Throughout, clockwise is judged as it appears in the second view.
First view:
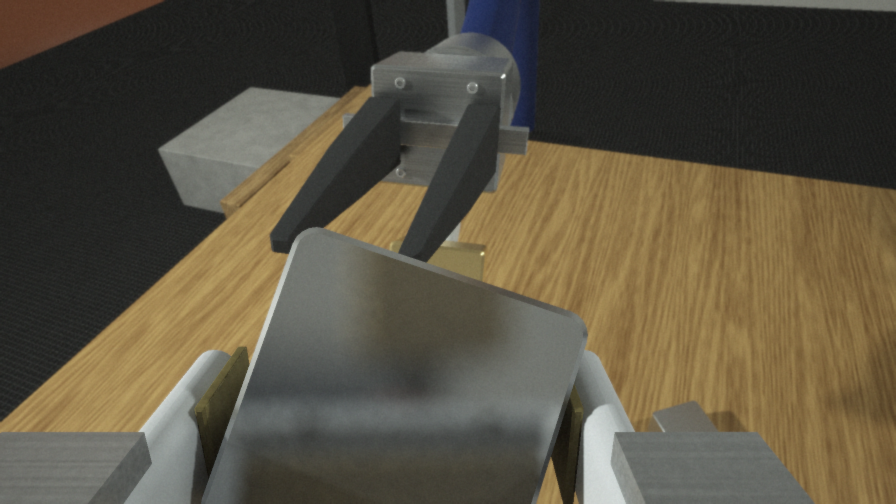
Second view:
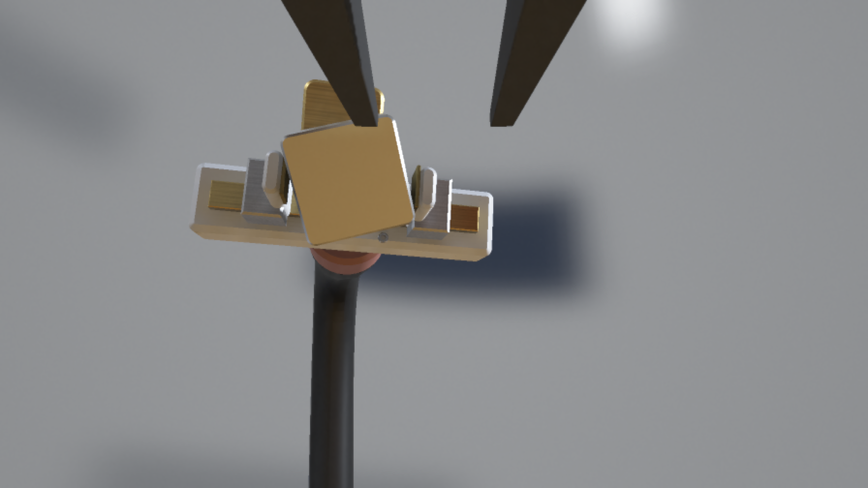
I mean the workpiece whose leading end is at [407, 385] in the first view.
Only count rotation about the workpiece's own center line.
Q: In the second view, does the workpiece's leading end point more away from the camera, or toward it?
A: toward

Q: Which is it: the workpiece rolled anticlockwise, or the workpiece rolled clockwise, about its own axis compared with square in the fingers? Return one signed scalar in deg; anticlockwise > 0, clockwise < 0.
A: 19
